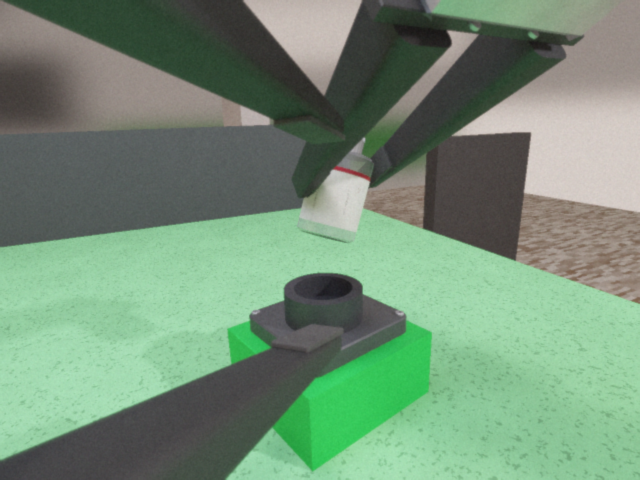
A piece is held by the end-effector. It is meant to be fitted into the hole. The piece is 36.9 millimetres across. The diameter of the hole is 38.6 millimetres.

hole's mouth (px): (323, 287)
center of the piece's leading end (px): (324, 236)
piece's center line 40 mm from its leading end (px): (340, 174)
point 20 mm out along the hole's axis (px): (322, 258)
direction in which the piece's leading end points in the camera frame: [-0.25, 0.97, 0.06]
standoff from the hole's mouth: 34.3 mm
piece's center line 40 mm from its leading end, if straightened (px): (322, 172)
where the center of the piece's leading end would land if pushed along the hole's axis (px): (326, 287)
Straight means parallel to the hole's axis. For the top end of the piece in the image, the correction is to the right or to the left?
left
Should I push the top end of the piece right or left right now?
Left
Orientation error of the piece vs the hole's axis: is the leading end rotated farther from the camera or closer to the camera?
closer
